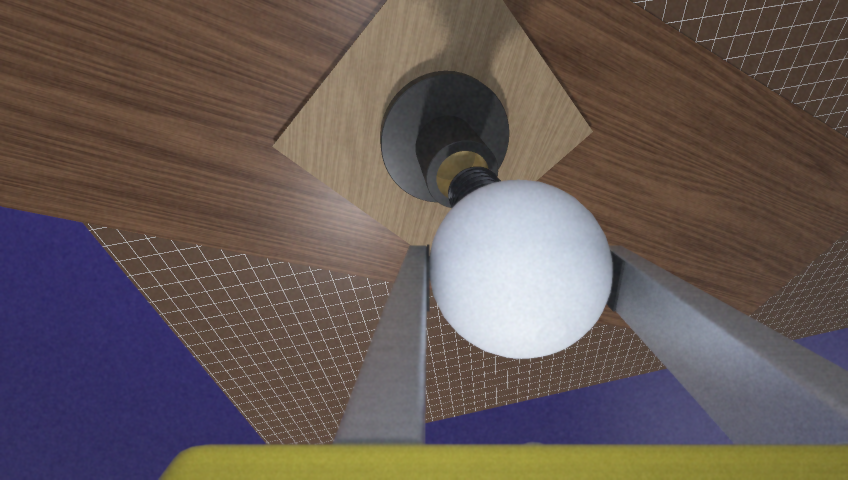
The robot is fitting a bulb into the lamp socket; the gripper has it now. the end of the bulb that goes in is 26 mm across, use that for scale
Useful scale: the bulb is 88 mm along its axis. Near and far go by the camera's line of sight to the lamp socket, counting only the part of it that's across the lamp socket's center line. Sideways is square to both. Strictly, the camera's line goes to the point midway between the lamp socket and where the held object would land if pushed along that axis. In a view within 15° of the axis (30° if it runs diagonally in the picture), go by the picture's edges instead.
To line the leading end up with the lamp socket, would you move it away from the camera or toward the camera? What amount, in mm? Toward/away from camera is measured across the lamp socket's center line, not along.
Toward, 0.7 mm
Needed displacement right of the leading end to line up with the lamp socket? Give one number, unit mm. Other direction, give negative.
-1.2
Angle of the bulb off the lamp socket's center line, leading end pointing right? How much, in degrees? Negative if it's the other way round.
1
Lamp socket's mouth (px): [462, 176]
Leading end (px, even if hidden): [473, 190]
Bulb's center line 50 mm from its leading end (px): [506, 250]
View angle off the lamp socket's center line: 29°
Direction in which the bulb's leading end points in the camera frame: [-0.13, -0.53, 0.84]
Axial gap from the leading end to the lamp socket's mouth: 15.9 mm
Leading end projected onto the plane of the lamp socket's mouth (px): [465, 176]
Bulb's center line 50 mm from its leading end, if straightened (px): [510, 253]
